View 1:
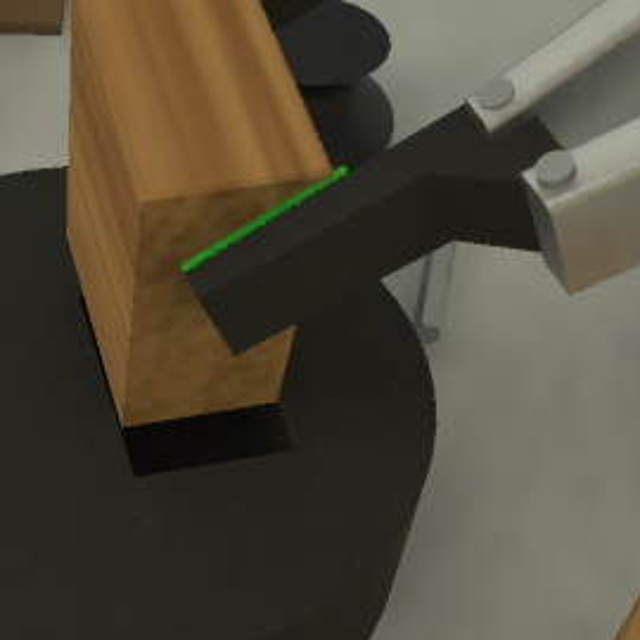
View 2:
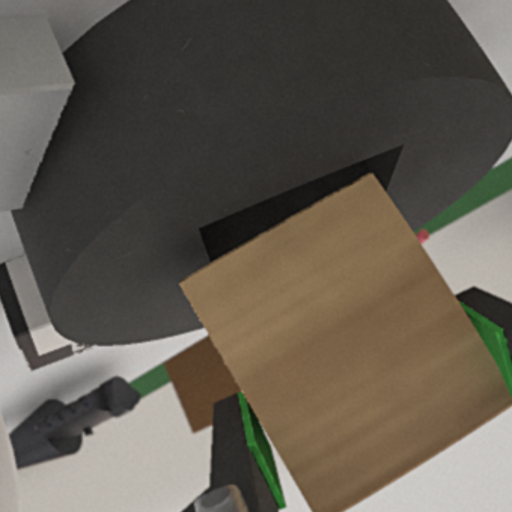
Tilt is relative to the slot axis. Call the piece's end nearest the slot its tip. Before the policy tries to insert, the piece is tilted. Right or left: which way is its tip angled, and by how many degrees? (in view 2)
Left, 7 degrees
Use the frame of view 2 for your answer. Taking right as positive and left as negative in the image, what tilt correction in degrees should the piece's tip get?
7°
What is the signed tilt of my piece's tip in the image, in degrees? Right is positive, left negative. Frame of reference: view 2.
-7°
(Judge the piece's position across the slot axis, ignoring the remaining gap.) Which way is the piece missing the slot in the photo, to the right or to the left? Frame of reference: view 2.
It's missing it to the left.
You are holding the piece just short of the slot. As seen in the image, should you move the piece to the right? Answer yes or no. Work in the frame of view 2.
Yes
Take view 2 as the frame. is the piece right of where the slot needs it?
no
